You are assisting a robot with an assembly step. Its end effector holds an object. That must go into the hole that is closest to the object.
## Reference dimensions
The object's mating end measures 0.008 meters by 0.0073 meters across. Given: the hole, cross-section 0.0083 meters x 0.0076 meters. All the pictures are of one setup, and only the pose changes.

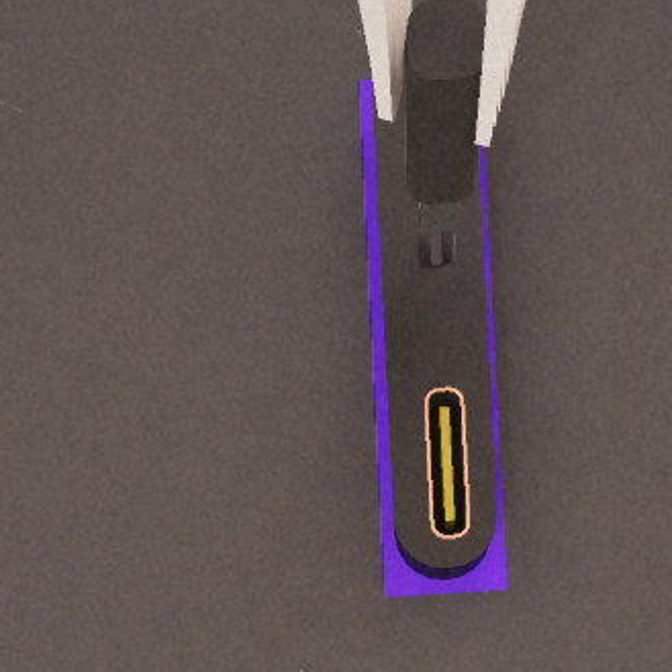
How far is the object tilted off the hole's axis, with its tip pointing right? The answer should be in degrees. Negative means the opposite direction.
0.0

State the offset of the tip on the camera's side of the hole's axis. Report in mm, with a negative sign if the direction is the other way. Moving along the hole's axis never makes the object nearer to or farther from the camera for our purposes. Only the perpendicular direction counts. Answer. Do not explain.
0

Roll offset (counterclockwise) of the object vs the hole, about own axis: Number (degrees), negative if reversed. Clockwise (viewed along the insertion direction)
0.0

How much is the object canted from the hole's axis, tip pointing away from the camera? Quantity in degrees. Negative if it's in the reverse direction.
-0.1
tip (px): (438, 204)
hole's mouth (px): (436, 247)

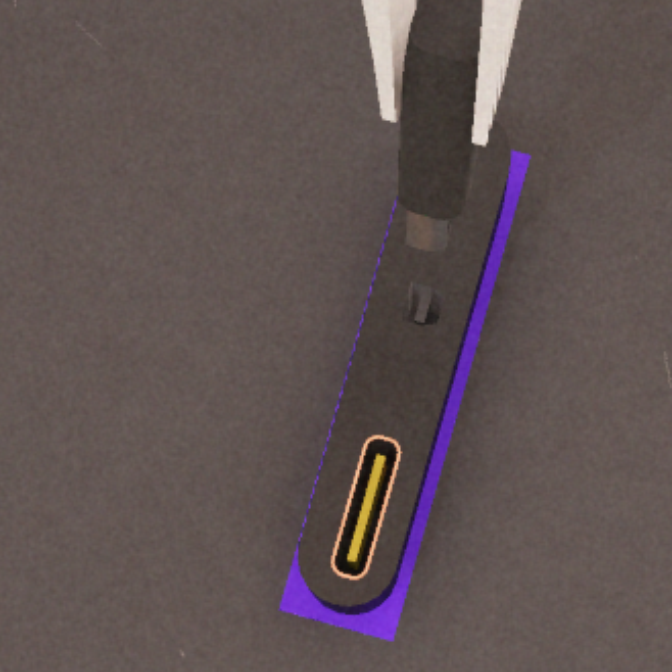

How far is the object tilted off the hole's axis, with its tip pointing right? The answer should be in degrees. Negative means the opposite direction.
-2.5

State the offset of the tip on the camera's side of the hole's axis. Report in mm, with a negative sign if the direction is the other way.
-4

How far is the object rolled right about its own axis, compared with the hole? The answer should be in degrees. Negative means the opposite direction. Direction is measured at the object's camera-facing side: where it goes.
-1.0

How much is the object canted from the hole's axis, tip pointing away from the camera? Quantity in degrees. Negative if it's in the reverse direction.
-10.4
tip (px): (430, 232)
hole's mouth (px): (423, 305)

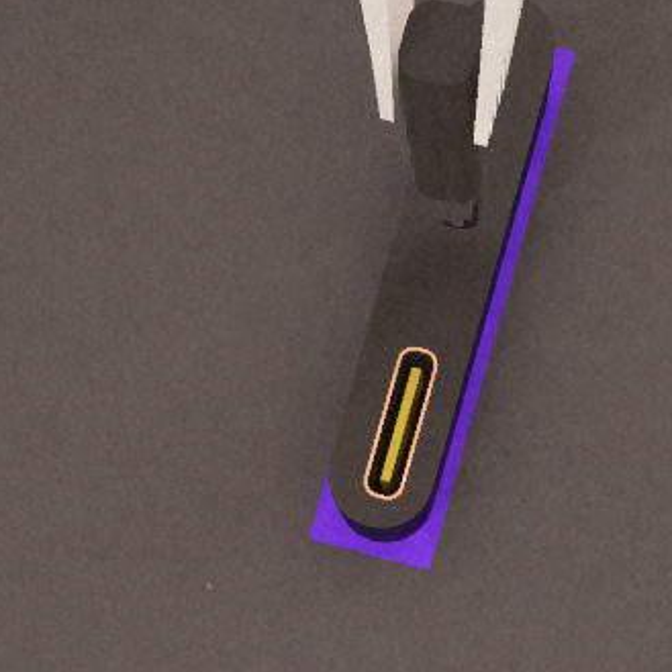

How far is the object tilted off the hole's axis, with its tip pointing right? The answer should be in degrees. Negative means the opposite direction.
3.3

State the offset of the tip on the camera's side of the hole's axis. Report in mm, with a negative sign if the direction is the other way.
4

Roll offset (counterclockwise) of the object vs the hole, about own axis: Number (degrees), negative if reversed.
0.0

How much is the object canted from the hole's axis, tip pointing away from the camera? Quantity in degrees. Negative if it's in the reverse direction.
0.8
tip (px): (455, 201)
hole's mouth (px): (461, 208)

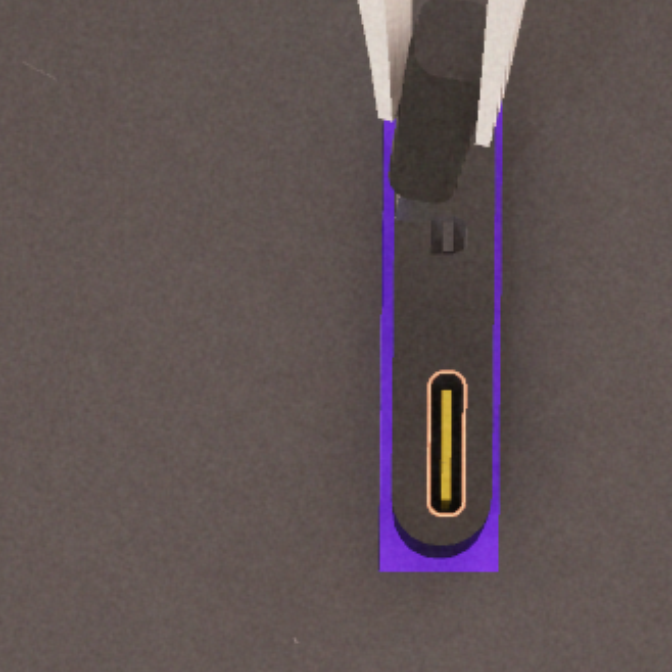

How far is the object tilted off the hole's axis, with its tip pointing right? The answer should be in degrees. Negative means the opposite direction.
-6.8

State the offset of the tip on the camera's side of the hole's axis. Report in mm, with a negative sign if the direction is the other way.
6

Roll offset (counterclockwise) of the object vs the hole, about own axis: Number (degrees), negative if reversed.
-6.2

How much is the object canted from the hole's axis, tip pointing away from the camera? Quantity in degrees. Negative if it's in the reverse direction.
0.0
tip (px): (415, 202)
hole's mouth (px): (448, 234)

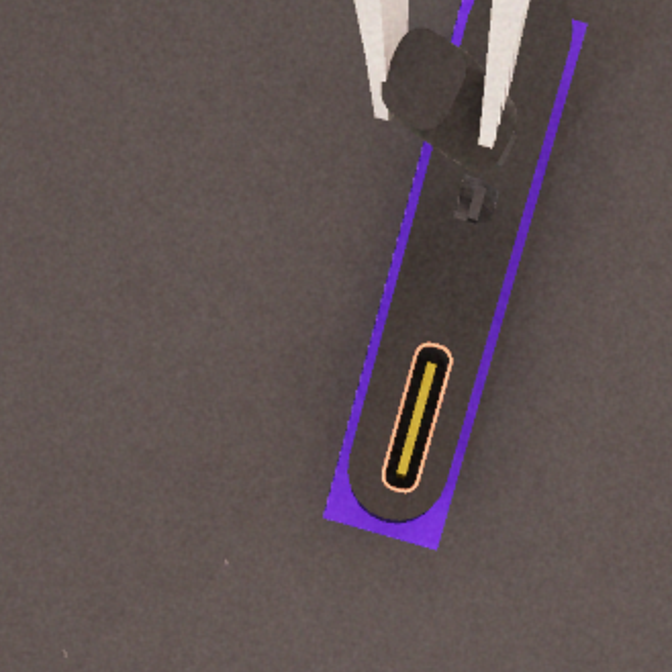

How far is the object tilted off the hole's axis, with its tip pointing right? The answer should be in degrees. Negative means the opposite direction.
15.6

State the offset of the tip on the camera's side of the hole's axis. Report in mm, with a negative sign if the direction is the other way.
-4

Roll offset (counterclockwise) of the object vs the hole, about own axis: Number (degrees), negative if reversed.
-16.6

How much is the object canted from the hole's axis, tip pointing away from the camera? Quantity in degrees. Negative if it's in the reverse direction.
15.5
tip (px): (493, 141)
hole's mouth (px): (477, 201)

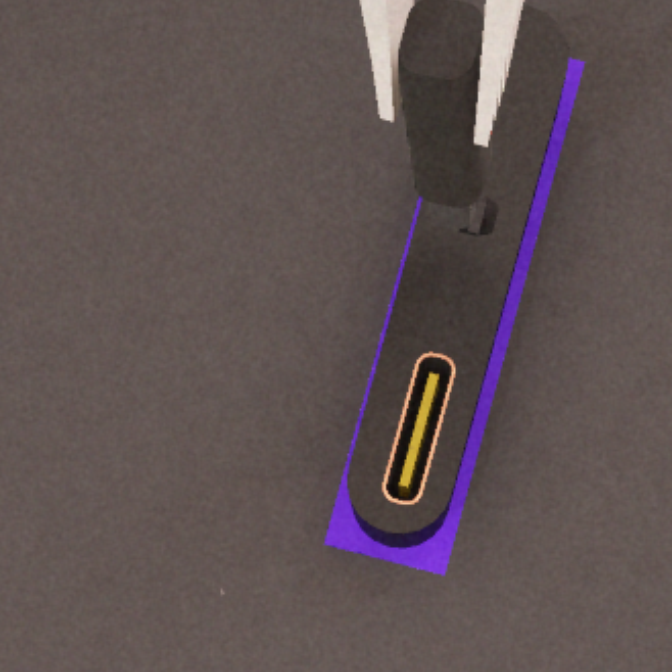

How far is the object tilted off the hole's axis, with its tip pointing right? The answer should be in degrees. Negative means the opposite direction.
5.3

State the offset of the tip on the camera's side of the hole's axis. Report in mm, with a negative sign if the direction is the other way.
5

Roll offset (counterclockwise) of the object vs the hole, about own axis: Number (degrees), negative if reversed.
-0.5

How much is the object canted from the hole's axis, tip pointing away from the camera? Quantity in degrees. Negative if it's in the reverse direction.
-1.0
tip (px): (455, 209)
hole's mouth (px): (477, 215)

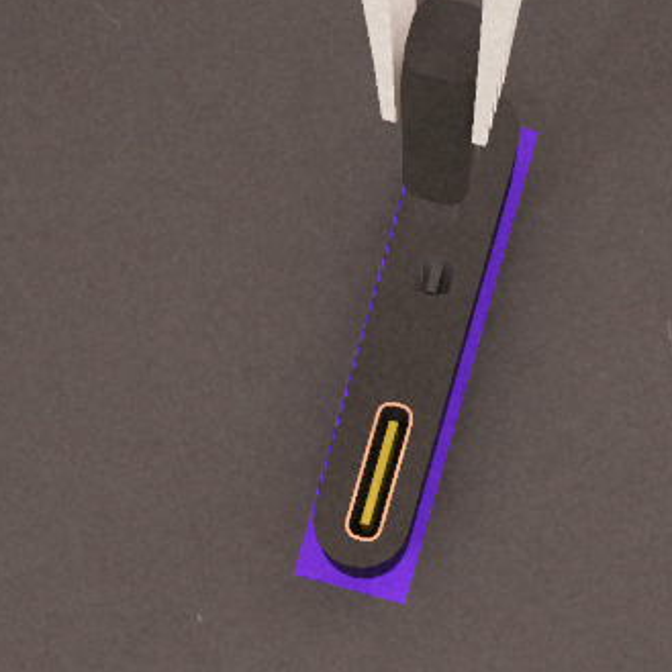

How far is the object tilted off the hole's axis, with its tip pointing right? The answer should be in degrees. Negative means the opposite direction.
0.0

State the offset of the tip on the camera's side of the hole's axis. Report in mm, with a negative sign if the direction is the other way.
0

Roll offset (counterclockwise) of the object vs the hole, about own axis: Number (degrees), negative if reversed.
0.0

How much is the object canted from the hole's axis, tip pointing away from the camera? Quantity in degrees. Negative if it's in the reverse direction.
0.0
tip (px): (438, 204)
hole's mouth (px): (434, 276)

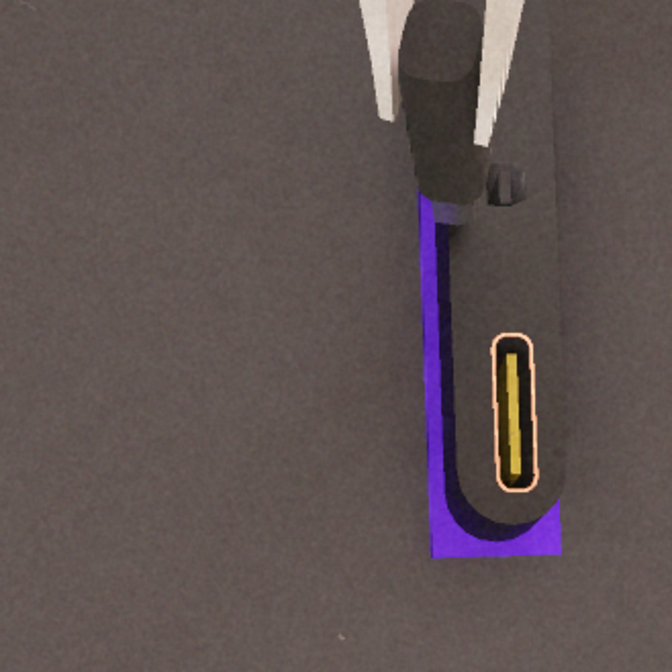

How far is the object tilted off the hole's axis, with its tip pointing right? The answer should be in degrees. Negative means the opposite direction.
11.6

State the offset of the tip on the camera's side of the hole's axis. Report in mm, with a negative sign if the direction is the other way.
9

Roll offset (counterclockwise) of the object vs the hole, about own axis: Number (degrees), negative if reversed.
-14.3

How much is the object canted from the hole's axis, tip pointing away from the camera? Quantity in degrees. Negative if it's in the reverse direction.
5.0
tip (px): (458, 204)
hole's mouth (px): (505, 184)
